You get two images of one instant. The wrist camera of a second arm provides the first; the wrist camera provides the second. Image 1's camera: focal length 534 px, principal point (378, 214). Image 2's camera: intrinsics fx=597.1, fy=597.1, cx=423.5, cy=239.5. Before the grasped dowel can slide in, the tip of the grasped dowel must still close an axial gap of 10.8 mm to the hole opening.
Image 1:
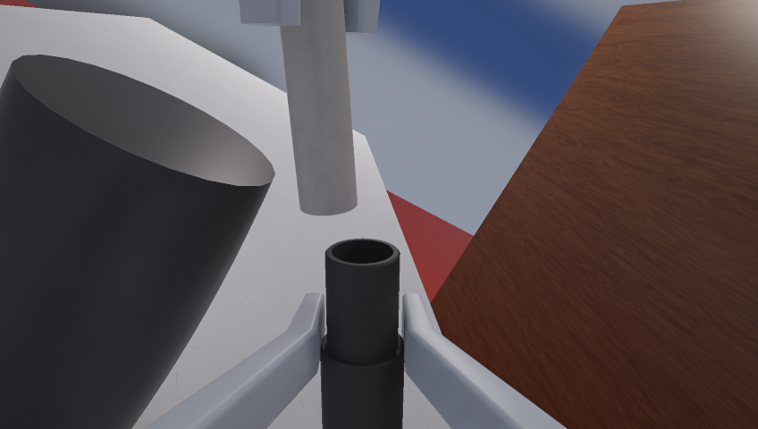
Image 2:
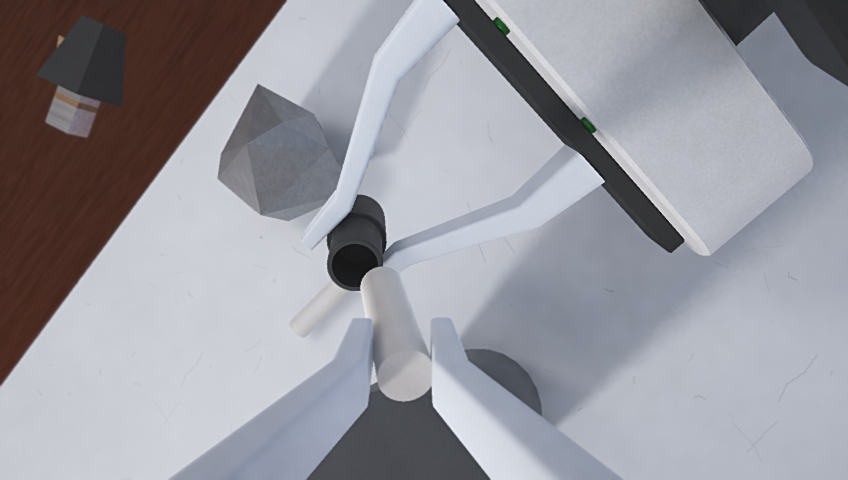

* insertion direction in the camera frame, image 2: [-0.08, -0.31, 0.95]
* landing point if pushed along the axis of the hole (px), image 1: (330, 258)
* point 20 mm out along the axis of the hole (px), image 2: (352, 295)
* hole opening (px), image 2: (355, 265)
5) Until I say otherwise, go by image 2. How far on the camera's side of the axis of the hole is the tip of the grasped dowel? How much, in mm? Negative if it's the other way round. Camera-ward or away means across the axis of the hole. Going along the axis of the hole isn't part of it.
-1.5
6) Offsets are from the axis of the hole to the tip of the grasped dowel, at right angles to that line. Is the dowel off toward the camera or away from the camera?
away from the camera
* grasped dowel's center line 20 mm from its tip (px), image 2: (391, 320)
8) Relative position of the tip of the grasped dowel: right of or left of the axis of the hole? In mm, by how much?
7.1 mm right
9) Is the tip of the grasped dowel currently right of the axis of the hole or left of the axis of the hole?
right
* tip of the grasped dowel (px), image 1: (328, 205)
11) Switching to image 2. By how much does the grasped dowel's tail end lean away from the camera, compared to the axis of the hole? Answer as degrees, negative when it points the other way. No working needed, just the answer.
0.0
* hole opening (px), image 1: (362, 251)
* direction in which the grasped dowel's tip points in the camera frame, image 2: [-0.17, -0.31, 0.94]
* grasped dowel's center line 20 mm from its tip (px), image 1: (319, 97)
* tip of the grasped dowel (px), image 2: (382, 286)
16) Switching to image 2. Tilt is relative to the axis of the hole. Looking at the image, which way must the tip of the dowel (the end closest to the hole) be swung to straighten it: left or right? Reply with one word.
right
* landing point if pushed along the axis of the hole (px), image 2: (381, 271)
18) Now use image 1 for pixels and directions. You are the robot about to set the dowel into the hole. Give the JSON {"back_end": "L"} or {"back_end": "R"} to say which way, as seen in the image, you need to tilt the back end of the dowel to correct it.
{"back_end": "R"}
